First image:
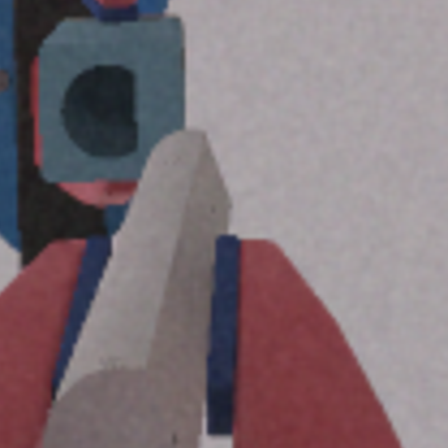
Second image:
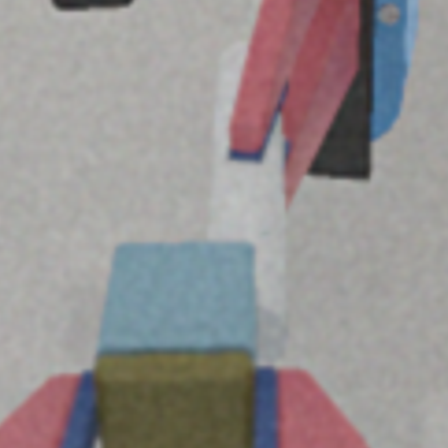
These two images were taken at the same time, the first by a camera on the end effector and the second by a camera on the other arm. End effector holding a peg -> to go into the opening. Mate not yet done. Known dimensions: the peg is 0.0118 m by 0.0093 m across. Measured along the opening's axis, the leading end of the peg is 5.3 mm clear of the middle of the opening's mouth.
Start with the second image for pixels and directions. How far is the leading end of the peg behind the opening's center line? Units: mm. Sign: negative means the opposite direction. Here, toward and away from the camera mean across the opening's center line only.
10.2
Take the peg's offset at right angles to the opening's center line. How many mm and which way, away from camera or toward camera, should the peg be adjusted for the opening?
10.2 mm toward the camera.
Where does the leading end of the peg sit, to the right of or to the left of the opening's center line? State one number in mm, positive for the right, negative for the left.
7.8
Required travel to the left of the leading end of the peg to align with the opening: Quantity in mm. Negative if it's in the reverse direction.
7.8
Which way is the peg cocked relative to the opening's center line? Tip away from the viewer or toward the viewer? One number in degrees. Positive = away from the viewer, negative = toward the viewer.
2
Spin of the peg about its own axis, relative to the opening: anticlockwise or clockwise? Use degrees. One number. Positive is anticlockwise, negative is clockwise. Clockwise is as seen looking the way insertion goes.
20
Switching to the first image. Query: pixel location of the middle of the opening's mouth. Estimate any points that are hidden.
[108, 111]
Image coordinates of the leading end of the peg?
[193, 176]
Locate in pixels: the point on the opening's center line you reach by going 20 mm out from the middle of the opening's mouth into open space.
[92, 148]
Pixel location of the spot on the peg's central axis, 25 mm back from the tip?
[178, 235]
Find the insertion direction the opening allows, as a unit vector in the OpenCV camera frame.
[0.00, -0.05, 1.00]
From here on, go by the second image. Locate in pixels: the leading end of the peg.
[245, 338]
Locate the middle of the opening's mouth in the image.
[187, 299]
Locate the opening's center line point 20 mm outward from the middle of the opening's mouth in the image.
[194, 212]
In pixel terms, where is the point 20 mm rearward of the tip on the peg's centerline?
[246, 248]
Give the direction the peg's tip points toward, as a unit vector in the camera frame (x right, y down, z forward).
[0.02, 0.49, -0.87]
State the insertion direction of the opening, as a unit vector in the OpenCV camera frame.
[0.02, 0.46, -0.89]
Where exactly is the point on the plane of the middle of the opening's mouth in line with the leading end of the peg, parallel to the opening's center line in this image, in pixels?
[244, 364]
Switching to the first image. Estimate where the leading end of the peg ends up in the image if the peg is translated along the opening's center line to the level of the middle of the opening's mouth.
[194, 165]
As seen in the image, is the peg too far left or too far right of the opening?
Too far right
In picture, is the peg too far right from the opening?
Yes
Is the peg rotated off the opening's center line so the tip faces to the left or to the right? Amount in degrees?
2° right
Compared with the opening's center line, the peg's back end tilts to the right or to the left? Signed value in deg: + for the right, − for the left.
-2
